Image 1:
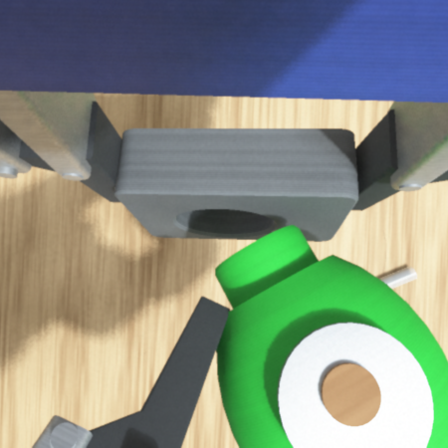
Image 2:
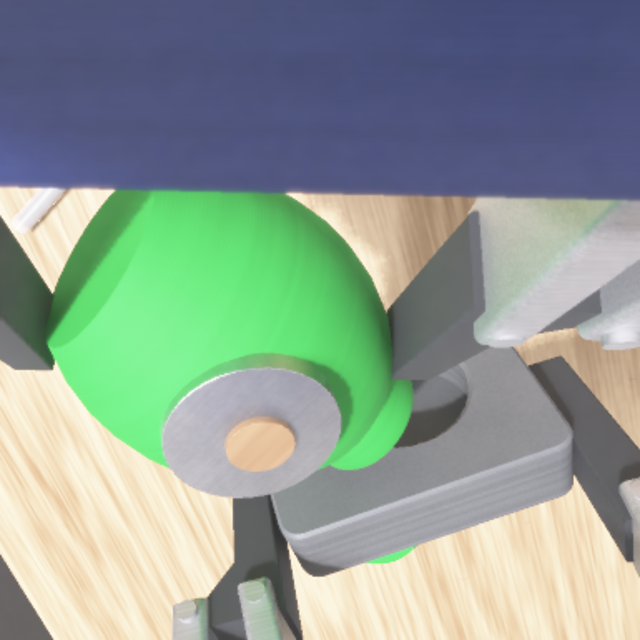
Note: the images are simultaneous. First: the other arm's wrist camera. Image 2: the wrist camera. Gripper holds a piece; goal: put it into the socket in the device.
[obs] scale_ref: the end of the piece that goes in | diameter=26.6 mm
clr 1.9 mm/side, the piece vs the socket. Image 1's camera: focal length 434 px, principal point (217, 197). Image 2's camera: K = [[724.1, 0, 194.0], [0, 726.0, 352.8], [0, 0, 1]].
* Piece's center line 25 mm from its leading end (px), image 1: (301, 331)
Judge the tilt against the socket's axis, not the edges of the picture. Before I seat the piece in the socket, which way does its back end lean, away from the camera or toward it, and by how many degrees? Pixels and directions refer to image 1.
Away from the camera, by 3 degrees.
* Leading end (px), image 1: (255, 248)
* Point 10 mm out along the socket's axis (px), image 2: (391, 362)
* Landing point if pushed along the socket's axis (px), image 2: (373, 439)
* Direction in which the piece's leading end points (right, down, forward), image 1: [-0.47, -0.84, 0.26]
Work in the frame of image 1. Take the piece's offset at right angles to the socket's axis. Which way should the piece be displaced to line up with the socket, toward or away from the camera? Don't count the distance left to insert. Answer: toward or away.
away
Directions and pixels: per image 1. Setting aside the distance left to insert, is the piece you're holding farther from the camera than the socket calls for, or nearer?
Nearer
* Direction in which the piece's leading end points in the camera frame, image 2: [0.79, 0.43, 0.45]
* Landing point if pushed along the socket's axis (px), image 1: (255, 215)
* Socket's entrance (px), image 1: (224, 224)
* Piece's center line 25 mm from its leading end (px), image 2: (279, 364)
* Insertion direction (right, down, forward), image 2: [0.36, 0.66, 0.67]
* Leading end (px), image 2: (365, 413)
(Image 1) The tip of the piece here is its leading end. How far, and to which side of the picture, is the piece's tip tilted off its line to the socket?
31° to the left
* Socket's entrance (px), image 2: (398, 390)
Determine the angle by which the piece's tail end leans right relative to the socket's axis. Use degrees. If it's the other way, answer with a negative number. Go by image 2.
-31
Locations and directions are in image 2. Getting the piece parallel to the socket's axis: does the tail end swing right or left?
Right
